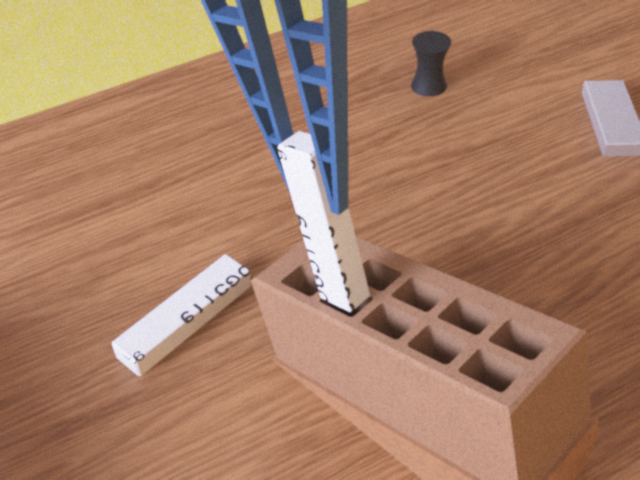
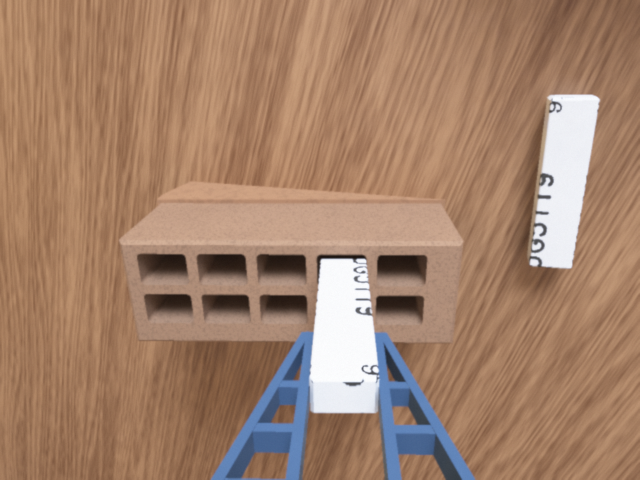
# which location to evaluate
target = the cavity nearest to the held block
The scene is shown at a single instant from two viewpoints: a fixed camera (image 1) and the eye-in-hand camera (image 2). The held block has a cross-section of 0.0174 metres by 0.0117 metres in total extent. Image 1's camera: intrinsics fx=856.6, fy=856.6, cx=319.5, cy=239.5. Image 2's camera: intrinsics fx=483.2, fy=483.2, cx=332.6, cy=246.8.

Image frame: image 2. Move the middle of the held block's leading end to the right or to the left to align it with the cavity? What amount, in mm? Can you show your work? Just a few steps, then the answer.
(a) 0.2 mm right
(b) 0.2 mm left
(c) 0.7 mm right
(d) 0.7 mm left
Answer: Tip at (343,272), cavity at (341,270)
Gap along the axis ≈ 0.2 mm
Pushed straight in, it lands at (343,271)
Its miss has a component of 1.8 px to the right
Scale that way ≈ 2.57 px/mm
Offset = 1.8 / 2.57 = 0.7 mm
=> d
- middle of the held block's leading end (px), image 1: (345,297)
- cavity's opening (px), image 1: (345,299)
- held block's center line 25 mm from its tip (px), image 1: (332,248)
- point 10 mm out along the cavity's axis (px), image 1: (340,280)
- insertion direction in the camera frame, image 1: [0.21, 0.79, 0.58]
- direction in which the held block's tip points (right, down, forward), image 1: [0.22, 0.79, 0.57]
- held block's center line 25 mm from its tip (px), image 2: (343,303)
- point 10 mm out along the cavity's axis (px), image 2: (341,282)
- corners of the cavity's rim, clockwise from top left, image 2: (316,254), (366,254), (365,286), (317,285)
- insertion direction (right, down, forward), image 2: [0.02, -0.39, 0.92]
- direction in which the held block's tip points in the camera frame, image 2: [0.02, -0.39, 0.92]
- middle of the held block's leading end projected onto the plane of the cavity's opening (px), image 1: (345,298)
